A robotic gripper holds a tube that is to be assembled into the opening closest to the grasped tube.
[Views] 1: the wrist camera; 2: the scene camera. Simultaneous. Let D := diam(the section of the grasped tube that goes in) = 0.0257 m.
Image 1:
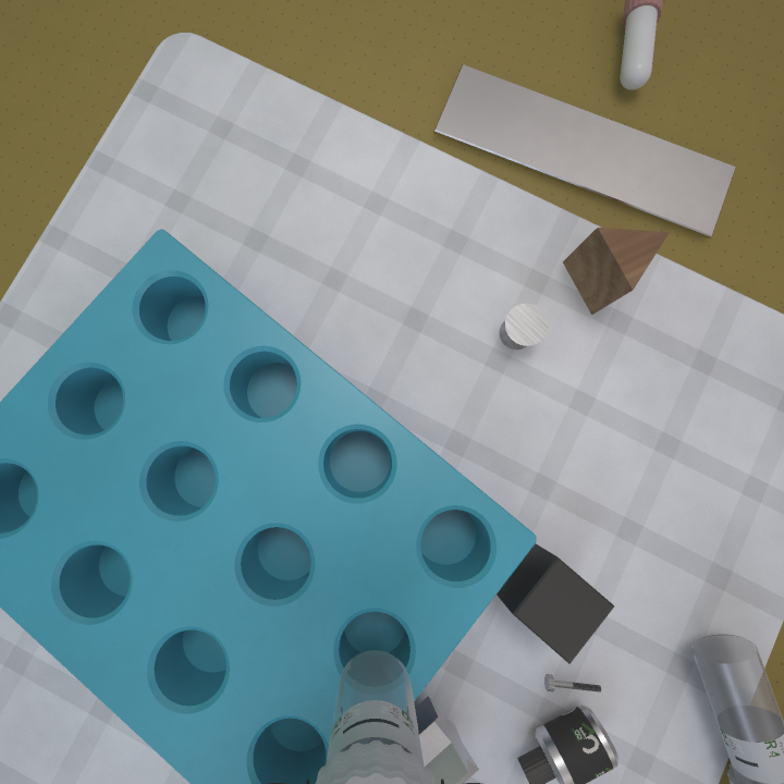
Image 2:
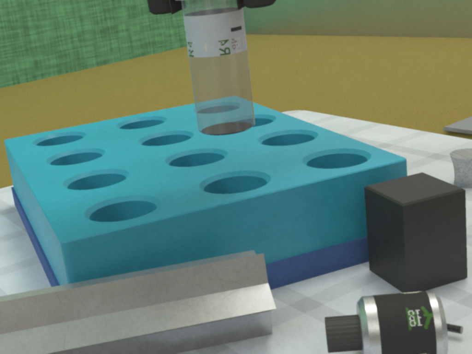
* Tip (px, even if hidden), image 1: (374, 687)
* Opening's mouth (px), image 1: (374, 651)
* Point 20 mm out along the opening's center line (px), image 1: (374, 674)
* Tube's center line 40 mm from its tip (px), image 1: (374, 762)
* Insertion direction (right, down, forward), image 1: [0.00, 0.11, 0.99]
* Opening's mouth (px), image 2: (234, 181)
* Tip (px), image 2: (226, 128)
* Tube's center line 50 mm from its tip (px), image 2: (213, 15)
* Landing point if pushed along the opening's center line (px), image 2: (233, 183)
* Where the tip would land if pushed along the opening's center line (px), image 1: (374, 655)
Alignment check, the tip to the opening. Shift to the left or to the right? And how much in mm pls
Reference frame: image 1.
0 mm
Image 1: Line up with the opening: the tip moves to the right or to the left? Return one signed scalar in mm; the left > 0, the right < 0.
0
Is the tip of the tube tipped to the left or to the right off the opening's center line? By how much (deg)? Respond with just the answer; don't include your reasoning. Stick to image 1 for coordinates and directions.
0 deg
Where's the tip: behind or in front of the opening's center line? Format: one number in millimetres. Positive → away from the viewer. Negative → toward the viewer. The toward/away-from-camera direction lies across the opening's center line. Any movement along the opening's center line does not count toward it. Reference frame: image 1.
2
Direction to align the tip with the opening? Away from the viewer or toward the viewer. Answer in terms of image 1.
Toward
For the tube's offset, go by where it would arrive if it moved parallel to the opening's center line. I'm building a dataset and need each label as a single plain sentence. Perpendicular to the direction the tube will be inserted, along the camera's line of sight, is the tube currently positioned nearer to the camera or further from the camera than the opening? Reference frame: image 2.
It is positioned nearer to the camera.
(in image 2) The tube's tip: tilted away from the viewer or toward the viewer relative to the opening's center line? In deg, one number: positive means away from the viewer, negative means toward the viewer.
0
